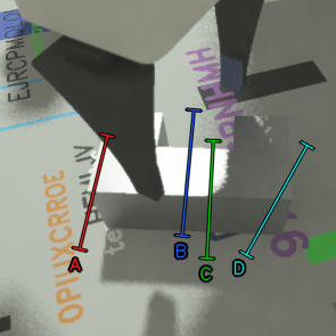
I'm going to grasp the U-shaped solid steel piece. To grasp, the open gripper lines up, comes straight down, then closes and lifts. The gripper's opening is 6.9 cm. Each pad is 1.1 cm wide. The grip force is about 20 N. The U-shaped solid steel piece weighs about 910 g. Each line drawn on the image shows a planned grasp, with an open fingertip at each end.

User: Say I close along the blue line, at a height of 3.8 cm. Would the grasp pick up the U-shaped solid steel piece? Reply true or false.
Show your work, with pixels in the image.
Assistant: Open fingertips: [182, 235] and [193, 110]
Way in: clear.
Between the pads: nothing. They close 0.5 cm short of it.
Answer: false
